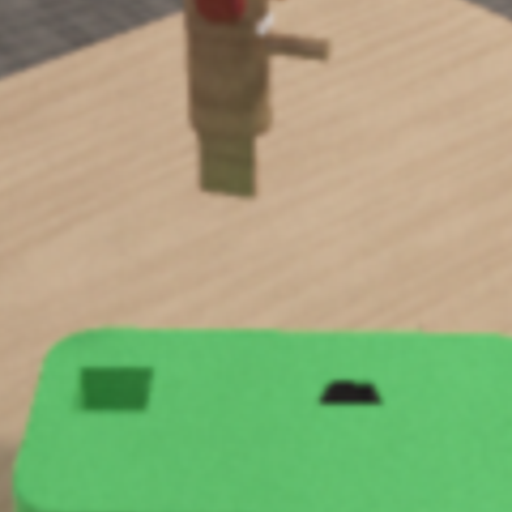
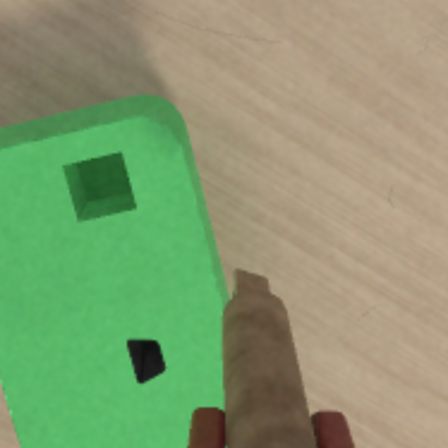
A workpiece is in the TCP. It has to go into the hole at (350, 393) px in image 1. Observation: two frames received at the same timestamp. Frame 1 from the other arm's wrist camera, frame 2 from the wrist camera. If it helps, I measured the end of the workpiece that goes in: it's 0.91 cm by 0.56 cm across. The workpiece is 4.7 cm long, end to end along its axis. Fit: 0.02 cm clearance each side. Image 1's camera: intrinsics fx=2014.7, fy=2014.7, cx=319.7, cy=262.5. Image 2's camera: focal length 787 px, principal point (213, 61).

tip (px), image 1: (232, 187)
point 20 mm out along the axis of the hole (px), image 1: (350, 279)
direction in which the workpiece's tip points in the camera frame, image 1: [0.01, 0.84, 0.54]
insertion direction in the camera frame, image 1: [0.01, 0.84, 0.54]
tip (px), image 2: (250, 294)
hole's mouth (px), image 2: (147, 359)
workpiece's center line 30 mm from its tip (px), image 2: (264, 406)
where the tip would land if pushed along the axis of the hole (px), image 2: (243, 242)
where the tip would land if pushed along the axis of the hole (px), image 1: (236, 303)
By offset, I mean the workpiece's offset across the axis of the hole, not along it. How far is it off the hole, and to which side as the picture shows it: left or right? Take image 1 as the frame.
17.0 mm to the left
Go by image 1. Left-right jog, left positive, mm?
-17.0 mm
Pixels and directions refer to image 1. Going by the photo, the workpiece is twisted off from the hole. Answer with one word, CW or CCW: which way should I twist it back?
CCW
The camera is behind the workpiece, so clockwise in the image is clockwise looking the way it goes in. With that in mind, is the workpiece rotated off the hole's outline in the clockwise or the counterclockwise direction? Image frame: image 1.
It's rotated off in the clockwise direction.
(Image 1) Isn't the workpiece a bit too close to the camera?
No
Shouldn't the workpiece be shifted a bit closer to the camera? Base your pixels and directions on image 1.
Yes
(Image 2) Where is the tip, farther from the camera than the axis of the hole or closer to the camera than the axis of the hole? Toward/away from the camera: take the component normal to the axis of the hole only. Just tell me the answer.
closer
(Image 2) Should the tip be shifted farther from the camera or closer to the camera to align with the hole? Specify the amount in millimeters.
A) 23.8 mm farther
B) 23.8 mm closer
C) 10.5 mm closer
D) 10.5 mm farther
A
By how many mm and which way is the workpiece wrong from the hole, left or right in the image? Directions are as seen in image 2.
17.6 mm right
